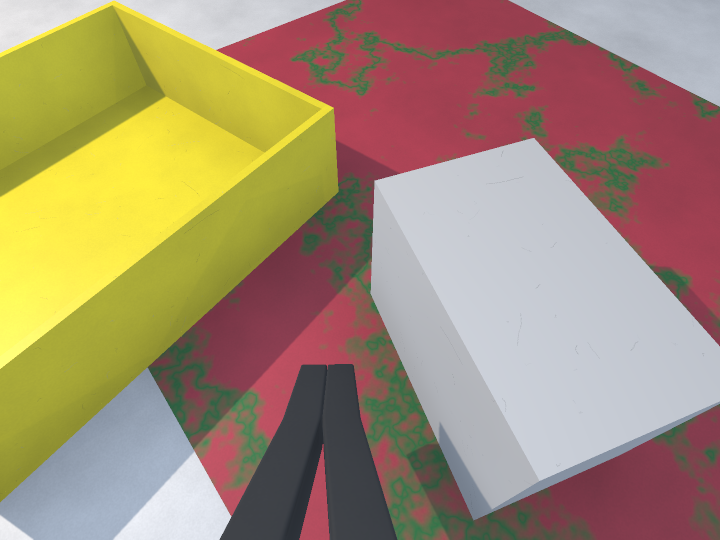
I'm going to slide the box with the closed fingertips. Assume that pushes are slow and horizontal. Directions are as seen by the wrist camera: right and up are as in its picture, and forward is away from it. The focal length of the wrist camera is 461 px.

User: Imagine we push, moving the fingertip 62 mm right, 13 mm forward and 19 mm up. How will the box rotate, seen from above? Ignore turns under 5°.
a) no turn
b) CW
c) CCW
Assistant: a
